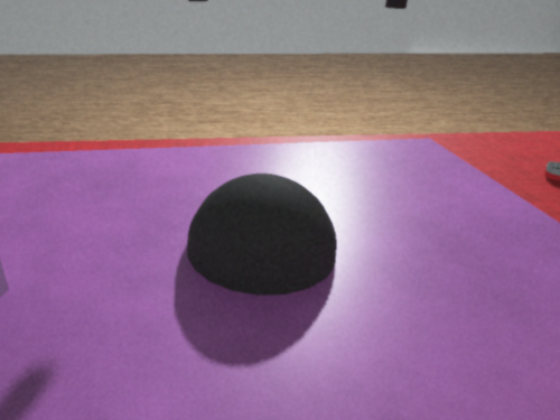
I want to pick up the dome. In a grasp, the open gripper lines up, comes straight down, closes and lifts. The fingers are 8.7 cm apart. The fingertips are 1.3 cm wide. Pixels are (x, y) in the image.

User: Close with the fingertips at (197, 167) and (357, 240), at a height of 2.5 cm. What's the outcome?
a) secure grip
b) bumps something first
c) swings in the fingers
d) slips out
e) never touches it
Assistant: d
